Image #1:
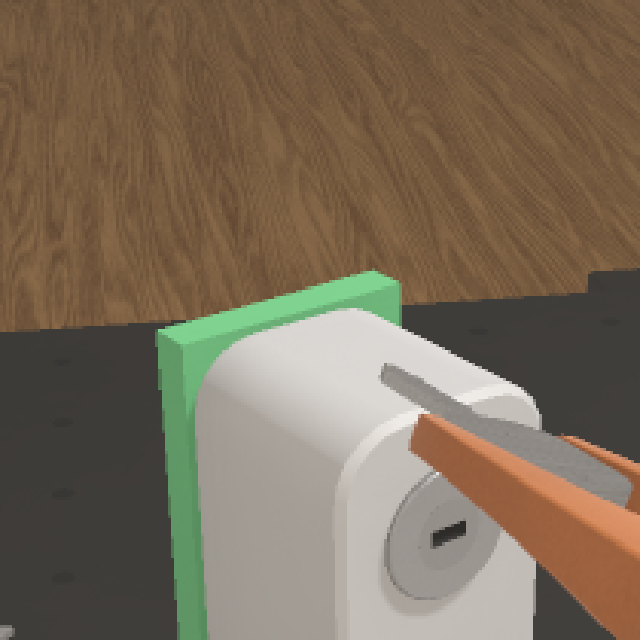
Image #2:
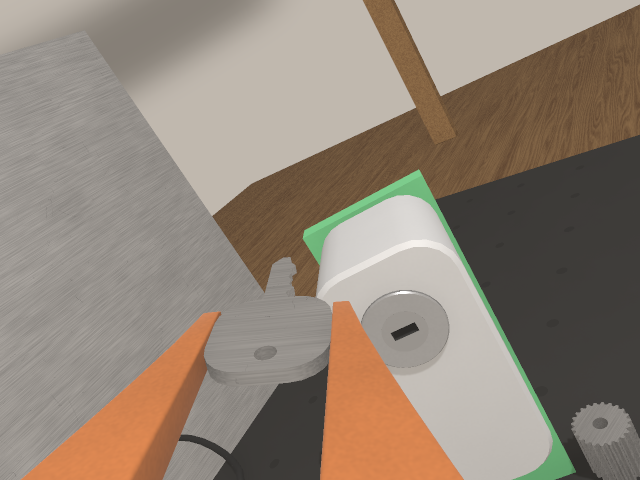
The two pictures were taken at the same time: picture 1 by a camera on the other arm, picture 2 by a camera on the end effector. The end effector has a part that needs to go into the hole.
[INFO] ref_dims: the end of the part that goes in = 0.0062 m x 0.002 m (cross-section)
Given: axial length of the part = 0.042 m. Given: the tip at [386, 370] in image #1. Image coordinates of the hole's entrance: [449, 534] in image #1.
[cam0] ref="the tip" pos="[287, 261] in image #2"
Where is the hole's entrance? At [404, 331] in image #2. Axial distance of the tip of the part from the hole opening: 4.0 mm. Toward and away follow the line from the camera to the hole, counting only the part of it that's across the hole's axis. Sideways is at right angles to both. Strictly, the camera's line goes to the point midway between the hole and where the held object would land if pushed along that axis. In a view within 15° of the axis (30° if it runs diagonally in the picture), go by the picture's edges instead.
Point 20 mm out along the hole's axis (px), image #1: [535, 587]
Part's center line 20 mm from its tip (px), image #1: [477, 427]
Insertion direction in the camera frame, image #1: [-0.59, -0.37, 0.71]
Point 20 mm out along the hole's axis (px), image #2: [414, 379]
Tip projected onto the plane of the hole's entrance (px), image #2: [289, 254]
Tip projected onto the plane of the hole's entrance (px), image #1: [369, 361]
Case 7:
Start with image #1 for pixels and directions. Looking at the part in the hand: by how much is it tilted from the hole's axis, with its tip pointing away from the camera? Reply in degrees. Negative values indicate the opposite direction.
-1.7
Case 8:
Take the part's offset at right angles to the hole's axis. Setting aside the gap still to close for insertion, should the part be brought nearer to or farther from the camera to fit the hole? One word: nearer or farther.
farther
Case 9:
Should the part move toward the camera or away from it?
away
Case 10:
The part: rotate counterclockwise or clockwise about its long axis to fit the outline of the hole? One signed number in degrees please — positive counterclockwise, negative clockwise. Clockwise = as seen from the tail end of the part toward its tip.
23.1
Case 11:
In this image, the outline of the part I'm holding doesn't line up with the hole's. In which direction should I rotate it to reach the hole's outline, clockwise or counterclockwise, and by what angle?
Counterclockwise, 23.1°.
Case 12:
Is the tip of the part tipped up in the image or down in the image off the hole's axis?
Up
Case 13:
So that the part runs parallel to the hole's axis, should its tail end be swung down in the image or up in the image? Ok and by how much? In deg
2.5° up
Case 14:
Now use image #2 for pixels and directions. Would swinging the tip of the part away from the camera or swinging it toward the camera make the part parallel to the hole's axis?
Away
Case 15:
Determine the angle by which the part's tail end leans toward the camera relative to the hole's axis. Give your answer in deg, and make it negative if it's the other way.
-2.8
